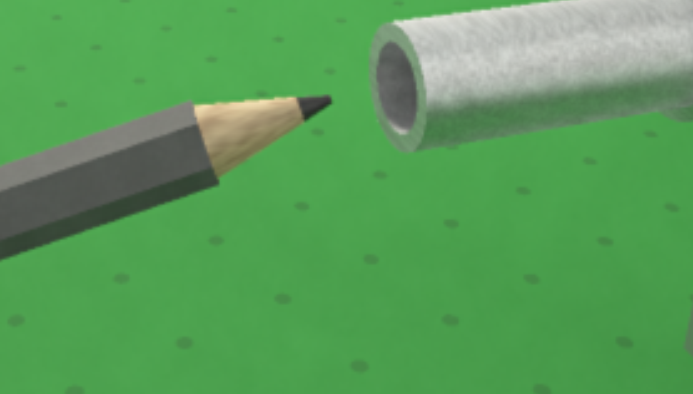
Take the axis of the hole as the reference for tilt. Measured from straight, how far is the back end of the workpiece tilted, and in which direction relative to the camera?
18°, away from the camera
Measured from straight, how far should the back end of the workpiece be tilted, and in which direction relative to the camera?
18°, toward the camera
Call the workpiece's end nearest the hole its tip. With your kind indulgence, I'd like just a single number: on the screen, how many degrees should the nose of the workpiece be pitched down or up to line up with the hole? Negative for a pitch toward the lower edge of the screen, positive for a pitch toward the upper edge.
-11°
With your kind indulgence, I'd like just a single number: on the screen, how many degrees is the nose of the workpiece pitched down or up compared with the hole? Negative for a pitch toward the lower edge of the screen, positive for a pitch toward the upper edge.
+11°
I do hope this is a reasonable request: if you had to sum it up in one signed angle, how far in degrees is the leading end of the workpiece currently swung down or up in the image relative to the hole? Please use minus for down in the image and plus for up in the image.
+11°
